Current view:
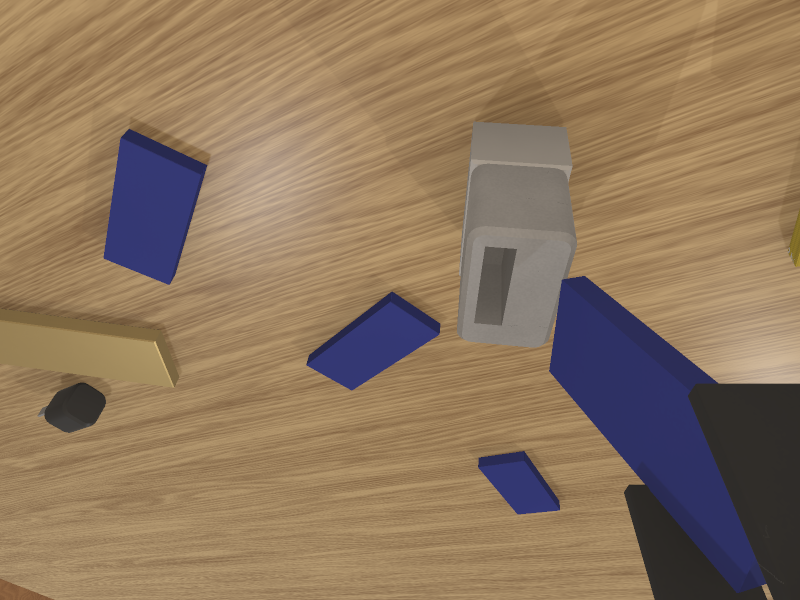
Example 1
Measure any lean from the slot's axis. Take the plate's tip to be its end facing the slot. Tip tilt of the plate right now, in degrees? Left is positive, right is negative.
+25.3°
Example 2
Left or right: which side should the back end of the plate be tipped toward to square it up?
Left
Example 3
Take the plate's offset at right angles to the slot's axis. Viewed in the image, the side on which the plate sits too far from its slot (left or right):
Right
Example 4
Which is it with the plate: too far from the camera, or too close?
Too far from the camera, 4.3 mm.
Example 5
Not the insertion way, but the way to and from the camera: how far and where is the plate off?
4.3 mm too far from the camera
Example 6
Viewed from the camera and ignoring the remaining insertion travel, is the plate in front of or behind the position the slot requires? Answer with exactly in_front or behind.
behind
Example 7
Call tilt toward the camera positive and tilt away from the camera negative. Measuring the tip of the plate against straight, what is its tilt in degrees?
-12.8°
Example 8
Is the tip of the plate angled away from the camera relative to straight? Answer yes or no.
yes
